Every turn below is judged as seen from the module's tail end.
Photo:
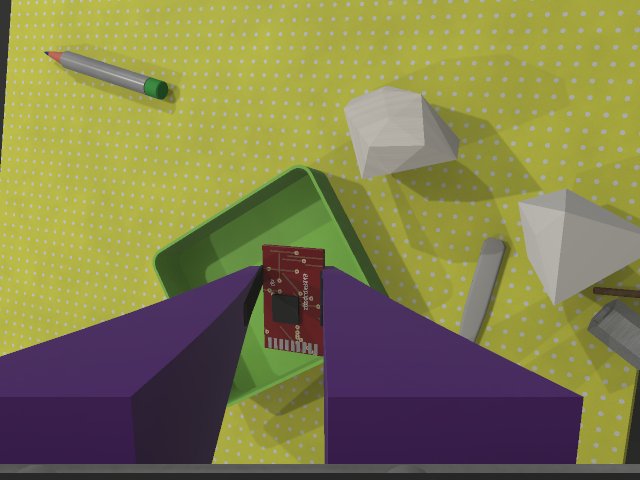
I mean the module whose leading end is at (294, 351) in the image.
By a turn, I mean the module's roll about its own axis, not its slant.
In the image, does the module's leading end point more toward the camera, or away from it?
away
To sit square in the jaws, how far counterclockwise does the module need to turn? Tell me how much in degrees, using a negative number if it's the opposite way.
20
